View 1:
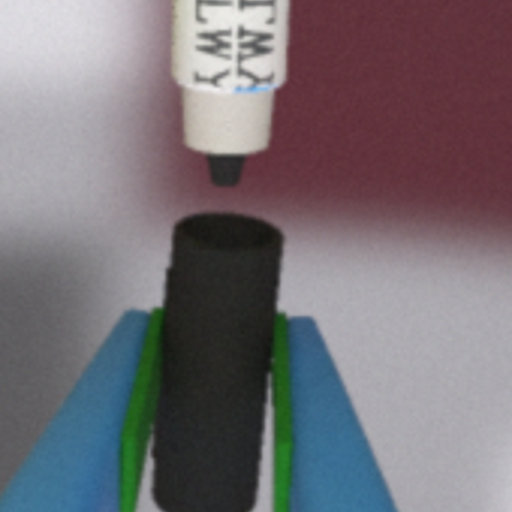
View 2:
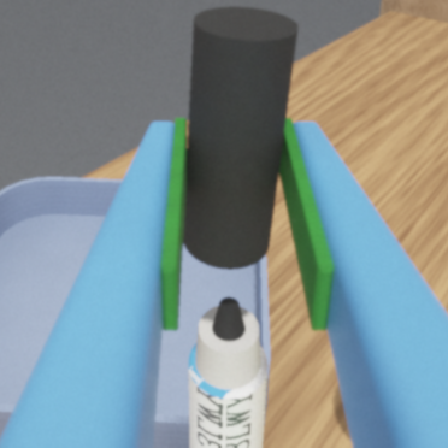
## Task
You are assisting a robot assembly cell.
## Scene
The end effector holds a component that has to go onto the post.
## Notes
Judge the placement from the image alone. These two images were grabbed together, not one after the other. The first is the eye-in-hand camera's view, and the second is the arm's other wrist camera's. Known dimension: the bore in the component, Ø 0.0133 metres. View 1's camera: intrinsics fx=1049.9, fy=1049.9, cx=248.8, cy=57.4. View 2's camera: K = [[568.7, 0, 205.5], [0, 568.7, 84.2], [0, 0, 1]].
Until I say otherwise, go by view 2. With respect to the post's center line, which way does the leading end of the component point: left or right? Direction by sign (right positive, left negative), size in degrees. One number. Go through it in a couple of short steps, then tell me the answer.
Leading end at (225, 239)
30 mm back along its center line: (239, 91)
If it were straight, that would be at (228, 91)
The difference has a component of 10.8 px right
At about 6.24 px/mm, that's 10.8 / 6.24 = 1.7 mm
Its back end leans asin(1.7 / 30) = 3° that way, so its leading end points left
Final answer: -3
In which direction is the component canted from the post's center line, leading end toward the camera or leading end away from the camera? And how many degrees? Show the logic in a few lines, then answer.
If it were straight, the component would be seen about 50° from end-on
It's seen about 50° from end-on
Its back end leans 50 - 50 = 0°
Final answer: 0 degrees
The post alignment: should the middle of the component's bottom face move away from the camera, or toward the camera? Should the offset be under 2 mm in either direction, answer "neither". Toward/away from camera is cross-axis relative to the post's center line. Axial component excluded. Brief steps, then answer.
View 2: leading end at (225, 239), post at (229, 304)
View 1: leading end at (228, 230), post at (225, 182)
Let g be the gap along the axis, d the offset away from view 2's camera, and s the offset to the right in view 2
s ≈ -0.8 mm
In view 2 it looks 11.1 mm out along the axis: 0.69 g + 0.72 d = 11.1
In view 1 it looks 6.8 mm out along the axis: 0.95 g - 0.3 d + 0.01 s = 6.8
Solving: g = 9.2 mm, d = 6.6 mm
Final answer: Toward
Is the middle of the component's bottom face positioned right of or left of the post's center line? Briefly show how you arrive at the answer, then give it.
Leading end at (225, 239), post at (229, 304)
Gap along the axis ≈ 9.2 mm
Pushed straight on, it lands at (225, 278)
Its miss has a component of 4.6 px left
Scale that way ≈ 5.44 px/mm
Offset = 4.6 / 5.44 = 0.8 mm
Final answer: Left
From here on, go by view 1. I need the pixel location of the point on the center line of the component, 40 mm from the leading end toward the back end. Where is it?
(205, 483)
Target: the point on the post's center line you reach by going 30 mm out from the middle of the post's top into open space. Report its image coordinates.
(218, 388)
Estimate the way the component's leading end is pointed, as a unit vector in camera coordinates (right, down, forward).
[0.09, -0.98, -0.19]
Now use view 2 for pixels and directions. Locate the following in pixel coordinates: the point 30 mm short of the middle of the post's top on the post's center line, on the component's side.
(232, 162)
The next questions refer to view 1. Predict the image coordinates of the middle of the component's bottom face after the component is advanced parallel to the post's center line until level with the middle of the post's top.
(230, 168)
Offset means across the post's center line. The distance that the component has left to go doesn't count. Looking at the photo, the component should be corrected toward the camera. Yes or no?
Yes
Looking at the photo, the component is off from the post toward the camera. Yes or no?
No
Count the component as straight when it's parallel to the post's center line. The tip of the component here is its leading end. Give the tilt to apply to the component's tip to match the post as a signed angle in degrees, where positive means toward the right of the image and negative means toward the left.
-3°
